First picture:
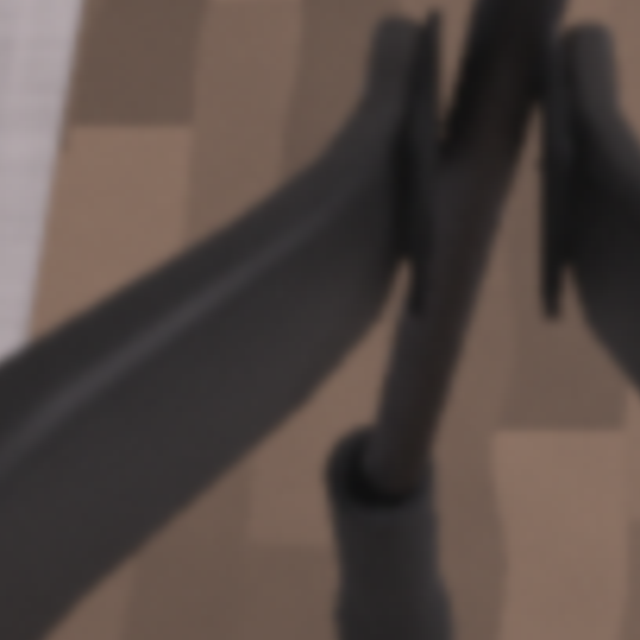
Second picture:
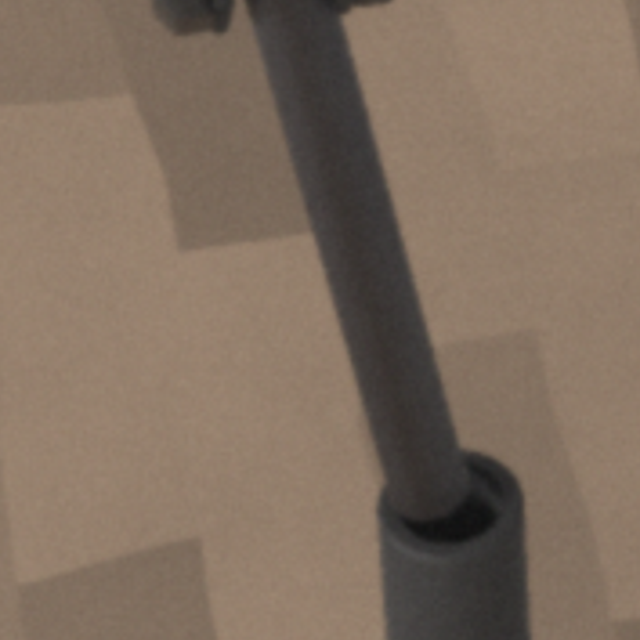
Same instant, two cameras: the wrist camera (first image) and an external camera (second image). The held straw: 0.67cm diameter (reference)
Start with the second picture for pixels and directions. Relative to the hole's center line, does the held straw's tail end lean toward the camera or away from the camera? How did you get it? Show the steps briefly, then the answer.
If it were straight, the held straw would be seen about 39° from end-on
It's seen about 38° from end-on
Its tail end leans 39 - 38 = 1° toward the camera, so its tip points away from the camera
Answer: Toward

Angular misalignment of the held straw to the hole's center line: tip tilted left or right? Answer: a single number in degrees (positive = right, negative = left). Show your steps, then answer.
Tip at (429, 487)
50 mm back along its center line: (320, 105)
If it were straight, that would be at (403, 78)
The difference has a component of 83.8 px left
At about 13.1 px/mm, that's 83.8 / 13.1 = 6.4 mm
Its tail end leans asin(6.4 / 50) = 7° that way, so its tip points right
Answer: 7
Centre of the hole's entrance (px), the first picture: (380, 472)
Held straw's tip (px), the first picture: (395, 465)
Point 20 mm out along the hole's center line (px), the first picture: (373, 397)
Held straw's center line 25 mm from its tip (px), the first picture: (422, 363)
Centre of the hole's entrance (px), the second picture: (450, 502)
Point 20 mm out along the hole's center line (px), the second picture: (441, 346)
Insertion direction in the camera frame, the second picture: [-0.07, 0.73, 0.68]
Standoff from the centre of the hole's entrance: 2.4 mm
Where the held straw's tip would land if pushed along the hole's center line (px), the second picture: (430, 506)
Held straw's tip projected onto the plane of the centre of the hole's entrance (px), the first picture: (395, 473)

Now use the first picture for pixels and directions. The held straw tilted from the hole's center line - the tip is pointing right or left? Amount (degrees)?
8° left

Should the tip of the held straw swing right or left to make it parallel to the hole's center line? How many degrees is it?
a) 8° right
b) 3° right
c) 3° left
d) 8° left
a

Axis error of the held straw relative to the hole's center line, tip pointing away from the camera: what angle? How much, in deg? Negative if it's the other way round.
0

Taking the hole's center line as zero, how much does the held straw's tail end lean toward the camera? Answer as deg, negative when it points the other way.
0
